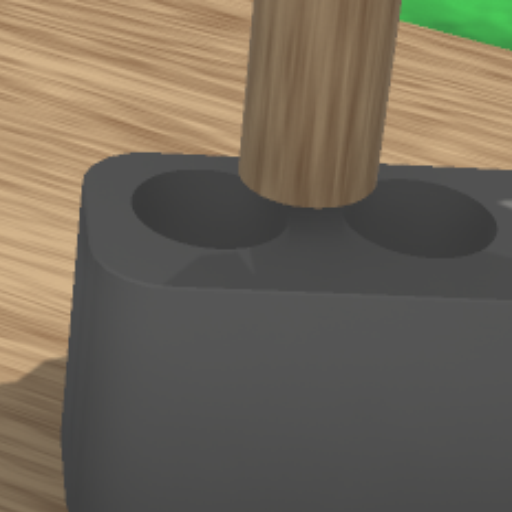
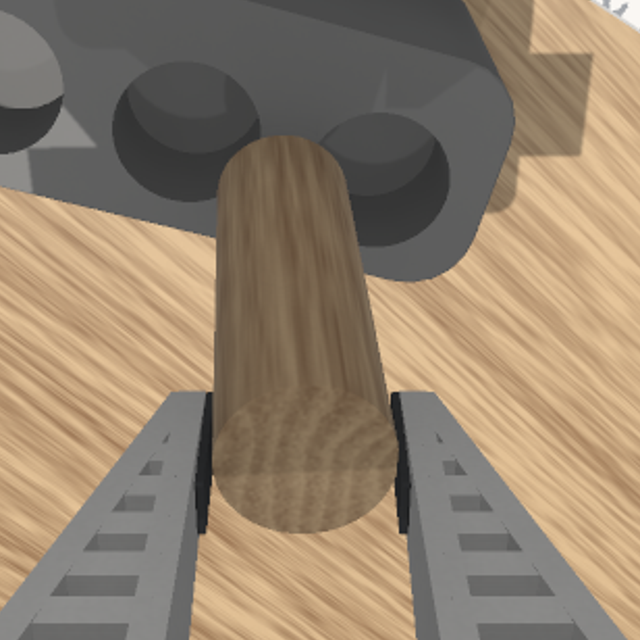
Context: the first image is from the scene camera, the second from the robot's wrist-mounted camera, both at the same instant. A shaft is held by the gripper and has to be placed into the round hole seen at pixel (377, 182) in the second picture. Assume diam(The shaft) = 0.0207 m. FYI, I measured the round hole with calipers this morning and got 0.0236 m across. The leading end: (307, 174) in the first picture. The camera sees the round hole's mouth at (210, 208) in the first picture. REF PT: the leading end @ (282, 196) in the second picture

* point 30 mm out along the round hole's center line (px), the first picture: (235, 17)
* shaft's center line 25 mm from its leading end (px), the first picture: (325, 15)
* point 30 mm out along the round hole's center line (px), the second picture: (392, 268)
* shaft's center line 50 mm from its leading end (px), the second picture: (297, 370)
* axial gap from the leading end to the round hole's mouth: 0.004 m
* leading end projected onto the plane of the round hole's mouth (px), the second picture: (282, 186)
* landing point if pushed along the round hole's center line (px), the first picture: (303, 196)
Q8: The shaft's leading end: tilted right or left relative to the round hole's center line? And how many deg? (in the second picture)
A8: left, 2°
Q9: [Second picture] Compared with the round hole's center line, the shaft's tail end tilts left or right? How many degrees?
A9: right, 2°
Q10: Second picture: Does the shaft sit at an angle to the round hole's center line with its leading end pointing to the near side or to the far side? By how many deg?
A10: near side, 1°
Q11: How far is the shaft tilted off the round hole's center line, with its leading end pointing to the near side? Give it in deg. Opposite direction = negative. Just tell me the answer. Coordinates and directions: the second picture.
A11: 1
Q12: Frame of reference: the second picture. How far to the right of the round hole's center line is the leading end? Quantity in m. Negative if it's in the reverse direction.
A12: -0.015
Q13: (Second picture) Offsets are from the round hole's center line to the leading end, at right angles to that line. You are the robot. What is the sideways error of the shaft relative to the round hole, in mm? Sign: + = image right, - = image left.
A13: -15 mm
